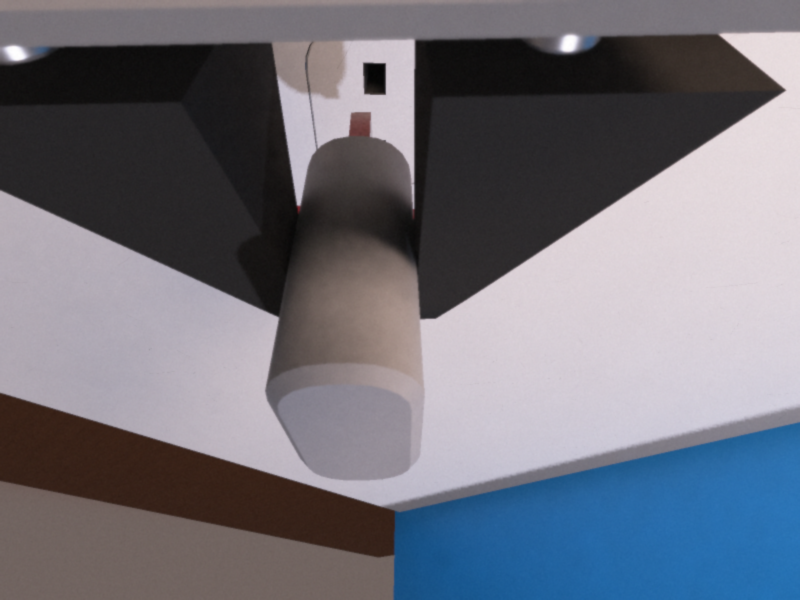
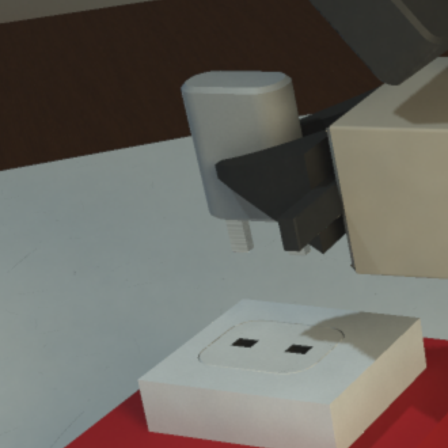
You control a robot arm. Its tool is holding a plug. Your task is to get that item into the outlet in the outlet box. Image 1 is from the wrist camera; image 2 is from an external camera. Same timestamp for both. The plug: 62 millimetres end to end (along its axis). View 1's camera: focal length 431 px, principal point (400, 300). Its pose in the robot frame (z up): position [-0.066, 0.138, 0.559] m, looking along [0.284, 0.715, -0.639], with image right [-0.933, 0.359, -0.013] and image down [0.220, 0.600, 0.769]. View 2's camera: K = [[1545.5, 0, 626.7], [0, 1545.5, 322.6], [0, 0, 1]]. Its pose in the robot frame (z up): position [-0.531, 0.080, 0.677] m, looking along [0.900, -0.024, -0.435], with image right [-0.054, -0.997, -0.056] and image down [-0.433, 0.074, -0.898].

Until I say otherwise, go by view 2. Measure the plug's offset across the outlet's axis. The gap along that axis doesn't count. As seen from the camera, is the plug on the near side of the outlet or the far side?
near

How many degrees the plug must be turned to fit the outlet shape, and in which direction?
2° clockwise

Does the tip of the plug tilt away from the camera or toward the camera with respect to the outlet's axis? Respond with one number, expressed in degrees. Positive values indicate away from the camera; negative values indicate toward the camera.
1

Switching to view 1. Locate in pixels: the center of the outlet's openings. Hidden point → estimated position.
(375, 118)

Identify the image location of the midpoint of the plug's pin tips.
(366, 171)

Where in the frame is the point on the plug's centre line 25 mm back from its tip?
(362, 250)

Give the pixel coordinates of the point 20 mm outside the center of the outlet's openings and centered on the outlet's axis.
(371, 156)

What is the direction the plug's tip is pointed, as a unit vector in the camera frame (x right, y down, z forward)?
[-0.02, -0.78, 0.62]

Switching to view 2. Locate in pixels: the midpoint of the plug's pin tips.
(271, 252)

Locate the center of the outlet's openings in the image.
(271, 346)

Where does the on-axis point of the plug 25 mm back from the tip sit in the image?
(257, 184)

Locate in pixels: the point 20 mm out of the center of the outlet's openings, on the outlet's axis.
(262, 294)

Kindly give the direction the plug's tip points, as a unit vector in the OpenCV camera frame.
[0.09, 0.88, 0.46]

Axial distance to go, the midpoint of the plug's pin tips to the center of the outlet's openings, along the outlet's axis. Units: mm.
36.7 mm

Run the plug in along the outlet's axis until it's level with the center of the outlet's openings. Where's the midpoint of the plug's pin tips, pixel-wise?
(287, 347)

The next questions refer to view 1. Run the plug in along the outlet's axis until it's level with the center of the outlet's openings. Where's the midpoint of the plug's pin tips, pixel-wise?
(374, 95)

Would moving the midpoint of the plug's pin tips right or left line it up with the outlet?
Right

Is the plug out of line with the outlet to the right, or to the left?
left
